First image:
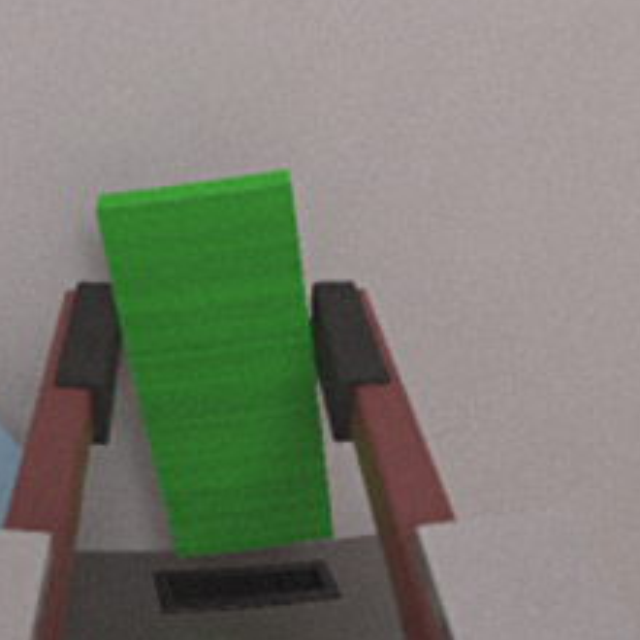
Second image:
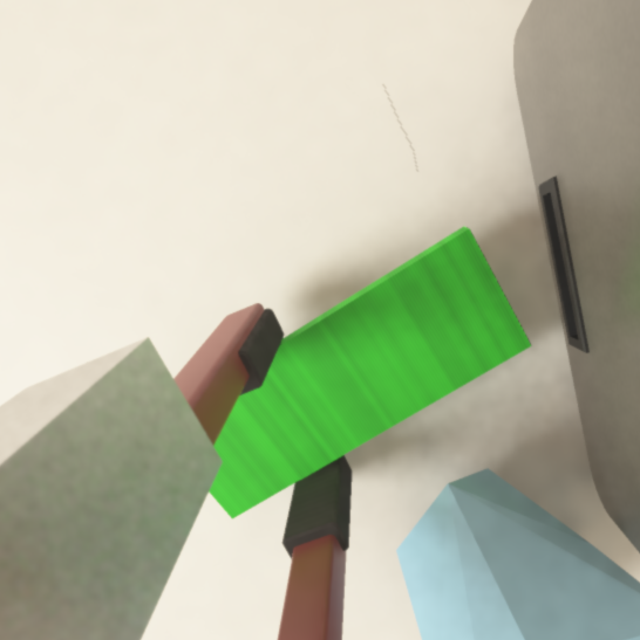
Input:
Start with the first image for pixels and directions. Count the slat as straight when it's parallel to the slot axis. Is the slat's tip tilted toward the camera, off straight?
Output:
No.
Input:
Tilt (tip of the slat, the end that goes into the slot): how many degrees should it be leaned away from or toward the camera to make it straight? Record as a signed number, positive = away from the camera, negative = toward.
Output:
-8°
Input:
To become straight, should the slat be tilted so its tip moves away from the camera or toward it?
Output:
It should be tilted so its tip moves toward the camera.
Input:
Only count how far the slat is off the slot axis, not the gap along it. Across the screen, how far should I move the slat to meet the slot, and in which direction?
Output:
1.0 mm to the right
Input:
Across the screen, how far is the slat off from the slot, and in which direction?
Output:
1.0 mm to the left
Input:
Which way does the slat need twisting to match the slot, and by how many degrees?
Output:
Counterclockwise, 11°
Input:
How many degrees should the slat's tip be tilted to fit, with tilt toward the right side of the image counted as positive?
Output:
-15°
